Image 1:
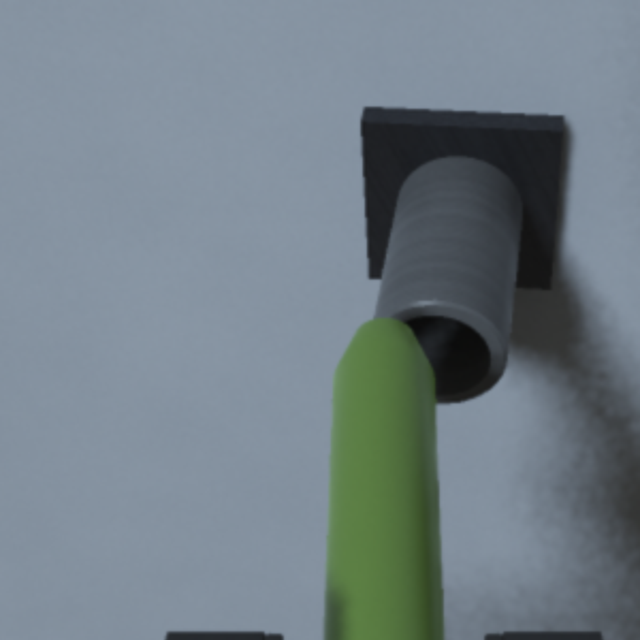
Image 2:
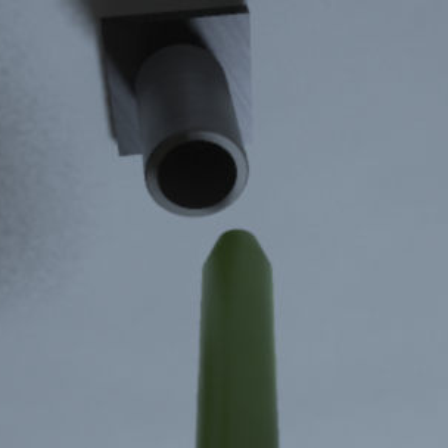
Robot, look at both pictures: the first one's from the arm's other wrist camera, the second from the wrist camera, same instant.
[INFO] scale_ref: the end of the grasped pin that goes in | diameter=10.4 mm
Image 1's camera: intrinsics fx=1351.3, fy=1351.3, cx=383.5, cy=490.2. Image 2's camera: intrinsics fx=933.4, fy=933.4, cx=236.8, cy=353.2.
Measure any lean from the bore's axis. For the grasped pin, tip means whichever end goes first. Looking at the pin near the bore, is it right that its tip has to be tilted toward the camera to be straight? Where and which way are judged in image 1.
Yes
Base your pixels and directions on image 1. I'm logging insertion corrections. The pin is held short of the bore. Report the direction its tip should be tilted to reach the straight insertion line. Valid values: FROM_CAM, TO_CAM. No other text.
TO_CAM
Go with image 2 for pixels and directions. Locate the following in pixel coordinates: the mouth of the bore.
[197, 175]
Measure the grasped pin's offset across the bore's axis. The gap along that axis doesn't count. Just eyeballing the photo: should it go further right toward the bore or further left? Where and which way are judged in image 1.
It should go further right.
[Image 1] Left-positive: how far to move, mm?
-6.0 mm
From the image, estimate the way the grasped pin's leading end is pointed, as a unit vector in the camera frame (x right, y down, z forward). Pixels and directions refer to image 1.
[0.00, -0.72, 0.69]
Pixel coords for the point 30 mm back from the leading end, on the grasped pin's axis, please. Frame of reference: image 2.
[237, 395]
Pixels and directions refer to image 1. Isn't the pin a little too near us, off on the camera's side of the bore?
Yes
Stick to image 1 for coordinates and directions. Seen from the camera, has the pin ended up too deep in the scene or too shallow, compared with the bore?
Too shallow
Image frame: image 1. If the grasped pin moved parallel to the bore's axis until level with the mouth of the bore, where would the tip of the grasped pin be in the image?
[392, 296]
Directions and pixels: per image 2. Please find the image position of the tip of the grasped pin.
[237, 245]
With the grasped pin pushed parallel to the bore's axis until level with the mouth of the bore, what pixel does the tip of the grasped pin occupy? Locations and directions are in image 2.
[231, 217]
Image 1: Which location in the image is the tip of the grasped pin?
[383, 341]
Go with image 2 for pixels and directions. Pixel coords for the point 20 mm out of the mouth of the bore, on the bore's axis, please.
[212, 257]
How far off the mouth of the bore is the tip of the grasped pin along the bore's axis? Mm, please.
7.3 mm
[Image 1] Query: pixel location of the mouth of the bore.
[437, 356]
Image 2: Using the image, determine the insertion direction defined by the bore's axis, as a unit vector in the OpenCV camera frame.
[-0.13, -0.69, 0.72]
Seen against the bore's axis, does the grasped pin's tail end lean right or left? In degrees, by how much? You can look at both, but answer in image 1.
right, 7 deg
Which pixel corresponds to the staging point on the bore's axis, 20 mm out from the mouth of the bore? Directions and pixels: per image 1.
[416, 488]
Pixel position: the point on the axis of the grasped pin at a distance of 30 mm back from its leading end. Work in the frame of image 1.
[383, 557]
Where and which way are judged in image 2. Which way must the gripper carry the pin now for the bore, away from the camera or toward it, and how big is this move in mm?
Toward the camera, 8.9 mm.
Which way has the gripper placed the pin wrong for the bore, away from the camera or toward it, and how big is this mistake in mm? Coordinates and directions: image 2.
Away from the camera, 8.9 mm.
